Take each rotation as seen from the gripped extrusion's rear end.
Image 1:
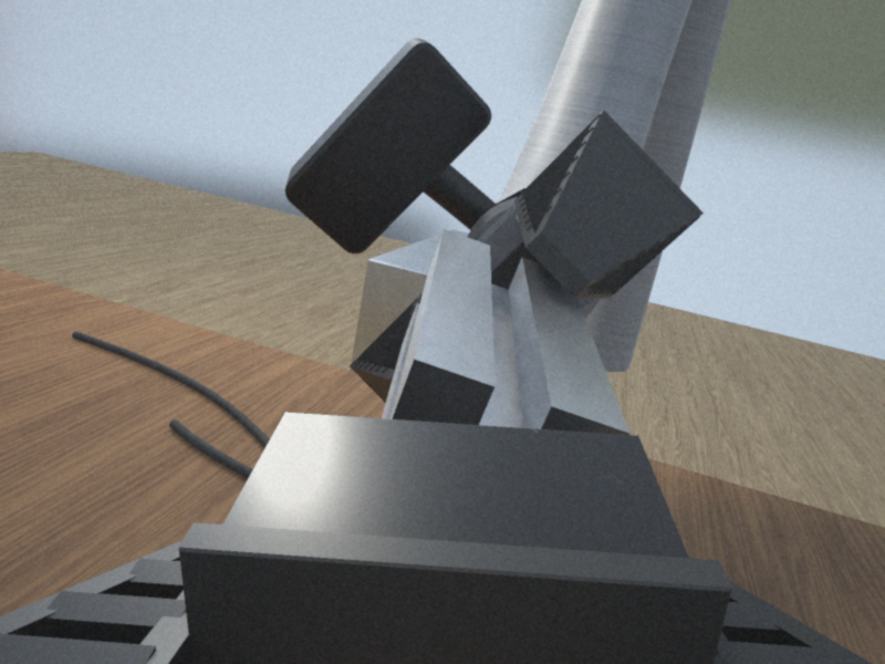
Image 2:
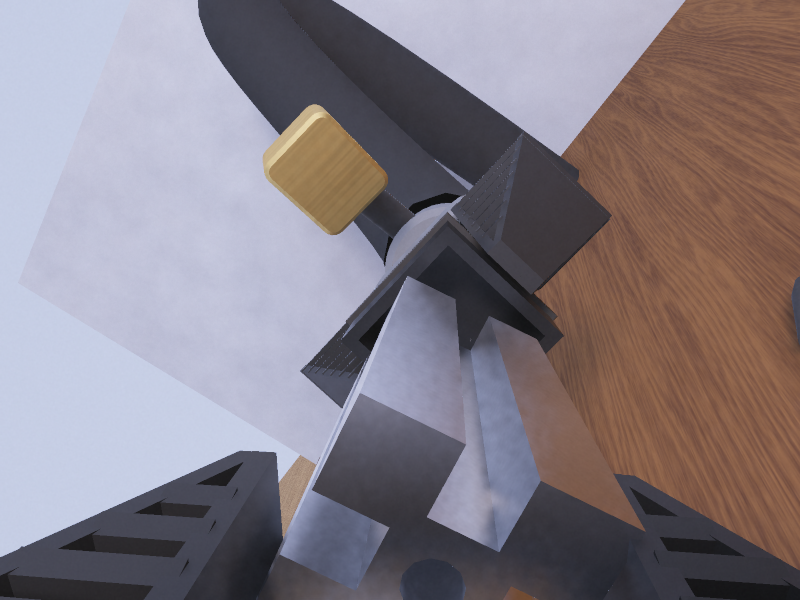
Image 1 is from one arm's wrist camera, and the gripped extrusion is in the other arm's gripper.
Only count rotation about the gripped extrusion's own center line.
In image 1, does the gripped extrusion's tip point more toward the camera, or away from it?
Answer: Toward

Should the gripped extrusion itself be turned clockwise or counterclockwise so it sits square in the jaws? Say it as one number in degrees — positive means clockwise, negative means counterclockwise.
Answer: -24

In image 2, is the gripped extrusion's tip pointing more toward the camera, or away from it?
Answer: Away
